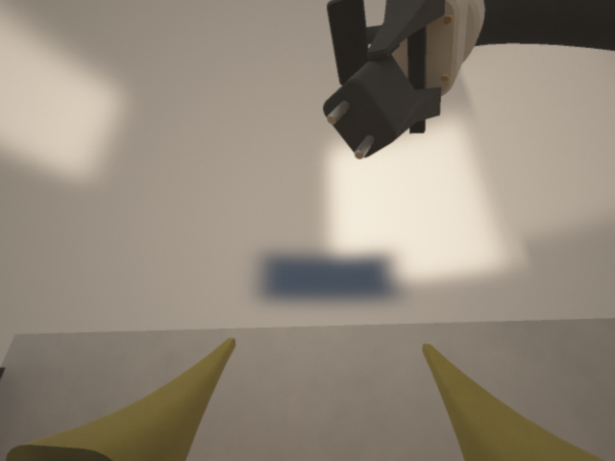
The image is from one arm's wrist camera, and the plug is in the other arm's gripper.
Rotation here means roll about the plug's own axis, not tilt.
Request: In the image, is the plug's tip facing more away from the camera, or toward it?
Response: toward
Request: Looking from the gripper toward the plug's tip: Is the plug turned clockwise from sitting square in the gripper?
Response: yes
